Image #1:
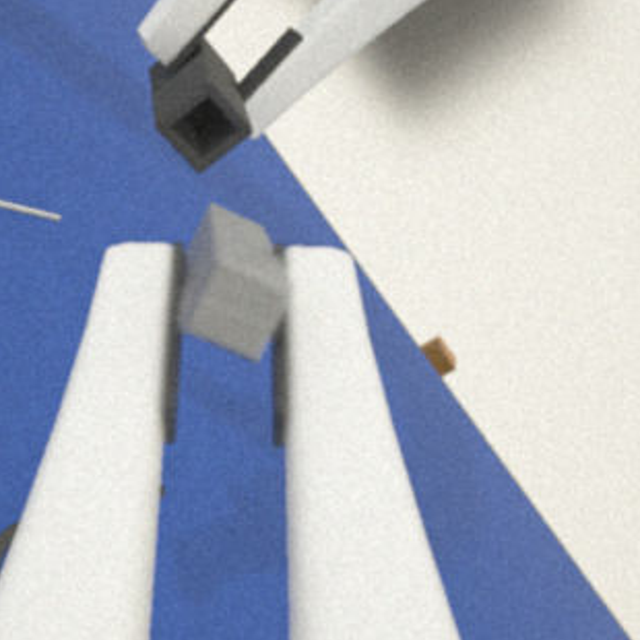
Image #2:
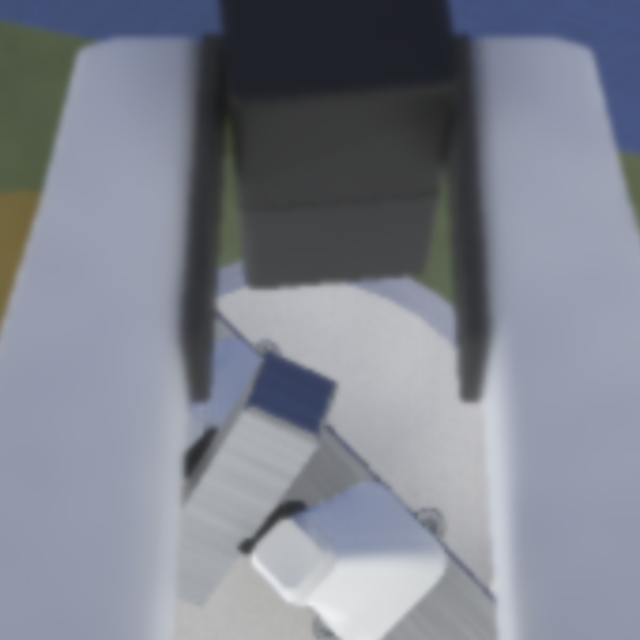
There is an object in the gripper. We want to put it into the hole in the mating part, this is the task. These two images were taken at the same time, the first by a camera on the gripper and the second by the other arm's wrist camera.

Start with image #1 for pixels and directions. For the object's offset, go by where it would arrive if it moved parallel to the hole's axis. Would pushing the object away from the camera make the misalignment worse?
No

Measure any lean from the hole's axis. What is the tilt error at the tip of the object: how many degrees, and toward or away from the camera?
24° away from the camera

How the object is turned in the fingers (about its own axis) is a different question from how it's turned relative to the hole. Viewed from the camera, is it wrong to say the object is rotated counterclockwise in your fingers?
Yes

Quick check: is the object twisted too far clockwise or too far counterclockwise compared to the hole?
counterclockwise

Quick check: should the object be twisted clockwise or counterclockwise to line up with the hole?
clockwise

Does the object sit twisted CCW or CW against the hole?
It sits twisted 25° CCW.
